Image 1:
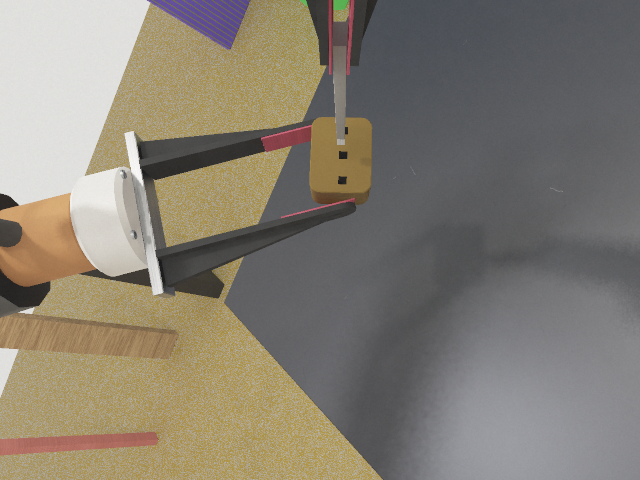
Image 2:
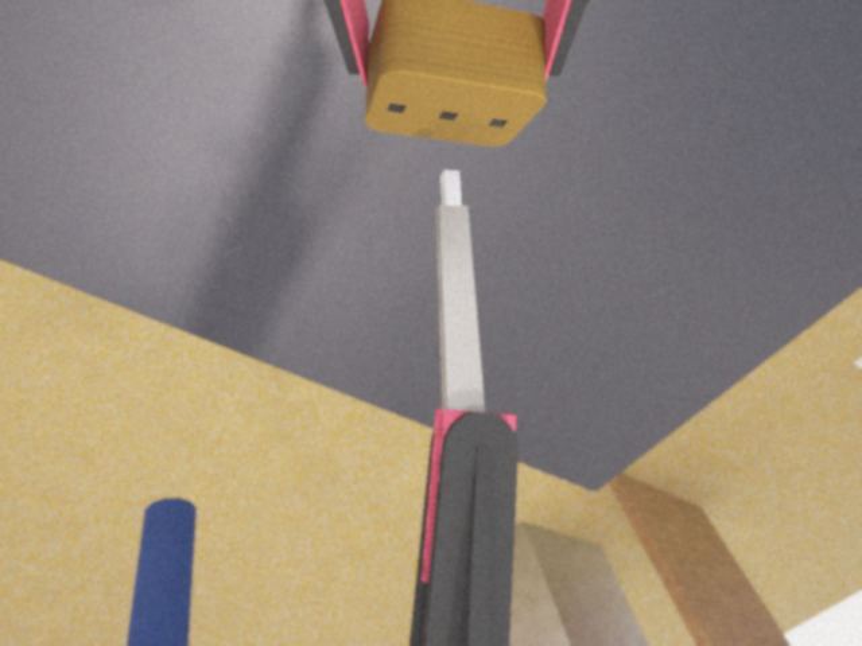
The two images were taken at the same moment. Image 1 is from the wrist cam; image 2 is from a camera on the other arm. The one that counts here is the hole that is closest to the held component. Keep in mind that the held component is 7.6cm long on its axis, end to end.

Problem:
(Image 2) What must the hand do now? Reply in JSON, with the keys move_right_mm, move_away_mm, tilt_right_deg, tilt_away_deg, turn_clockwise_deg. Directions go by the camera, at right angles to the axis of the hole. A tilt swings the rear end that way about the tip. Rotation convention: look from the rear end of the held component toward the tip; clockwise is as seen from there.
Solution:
{"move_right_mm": -0.6, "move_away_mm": 1.2, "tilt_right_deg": -4, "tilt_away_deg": 0, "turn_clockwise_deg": 0}
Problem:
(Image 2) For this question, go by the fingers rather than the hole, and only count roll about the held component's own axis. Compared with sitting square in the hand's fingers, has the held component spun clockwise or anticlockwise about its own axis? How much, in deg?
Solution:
Hard to tell from this view: probably between 7° clockwise and 26° anticlockwise. A closer look or another angle would help.
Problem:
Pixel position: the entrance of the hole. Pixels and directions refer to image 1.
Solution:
(343, 155)
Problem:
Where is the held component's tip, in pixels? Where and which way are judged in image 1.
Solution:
(341, 141)
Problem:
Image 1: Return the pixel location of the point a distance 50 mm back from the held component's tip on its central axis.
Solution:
(340, 79)
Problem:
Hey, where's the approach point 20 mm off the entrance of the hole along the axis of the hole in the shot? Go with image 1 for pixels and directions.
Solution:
(343, 139)
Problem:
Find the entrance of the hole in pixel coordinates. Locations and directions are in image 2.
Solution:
(448, 115)
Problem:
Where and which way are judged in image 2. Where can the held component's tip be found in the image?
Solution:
(449, 173)
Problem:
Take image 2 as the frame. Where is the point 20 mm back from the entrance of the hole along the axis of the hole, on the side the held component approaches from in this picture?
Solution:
(447, 187)
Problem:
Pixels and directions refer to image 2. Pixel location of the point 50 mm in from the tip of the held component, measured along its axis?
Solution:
(460, 362)
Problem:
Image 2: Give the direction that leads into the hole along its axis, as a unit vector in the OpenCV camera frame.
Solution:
[0.02, -0.99, 0.14]
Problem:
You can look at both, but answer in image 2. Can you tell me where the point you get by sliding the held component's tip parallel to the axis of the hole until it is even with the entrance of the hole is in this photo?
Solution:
(450, 113)
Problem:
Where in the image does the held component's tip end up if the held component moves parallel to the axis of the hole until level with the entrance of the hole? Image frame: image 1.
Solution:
(340, 154)
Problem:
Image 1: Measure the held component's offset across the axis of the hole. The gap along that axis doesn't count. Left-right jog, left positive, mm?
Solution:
-1 mm
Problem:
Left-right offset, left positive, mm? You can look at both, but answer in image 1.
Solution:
1 mm
